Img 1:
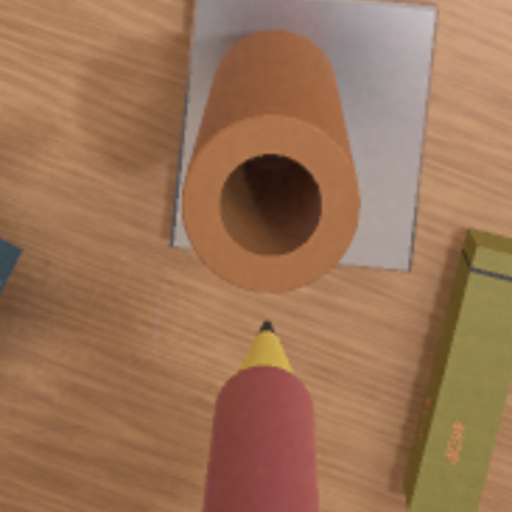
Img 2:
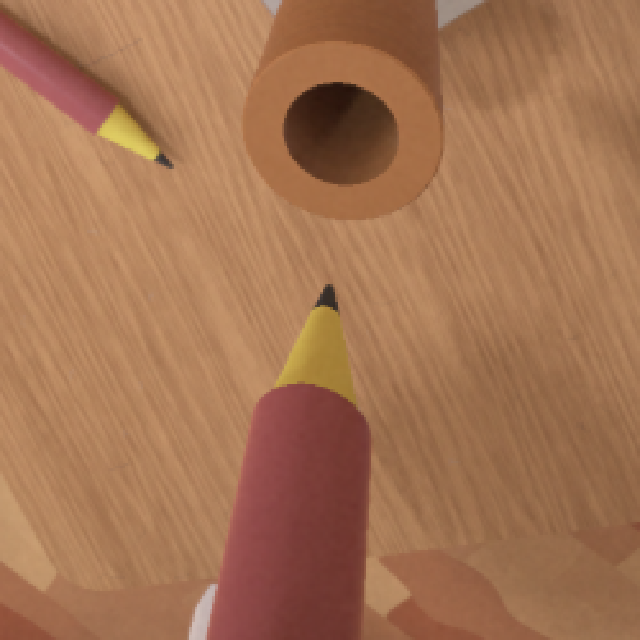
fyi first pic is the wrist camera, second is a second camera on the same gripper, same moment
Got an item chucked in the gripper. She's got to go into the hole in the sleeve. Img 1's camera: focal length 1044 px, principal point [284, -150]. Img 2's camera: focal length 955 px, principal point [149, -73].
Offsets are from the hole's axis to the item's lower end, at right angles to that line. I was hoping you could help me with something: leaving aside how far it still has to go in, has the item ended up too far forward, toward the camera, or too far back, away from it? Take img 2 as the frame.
forward

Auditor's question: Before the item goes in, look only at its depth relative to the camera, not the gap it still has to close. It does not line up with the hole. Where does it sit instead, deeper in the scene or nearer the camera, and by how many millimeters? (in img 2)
Nearer the camera, 1.4 mm

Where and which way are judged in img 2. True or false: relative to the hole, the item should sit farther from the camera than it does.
True

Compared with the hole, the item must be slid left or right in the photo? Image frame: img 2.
Left

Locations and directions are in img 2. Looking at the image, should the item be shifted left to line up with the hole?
Yes

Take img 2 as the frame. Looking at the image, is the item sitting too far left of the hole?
No
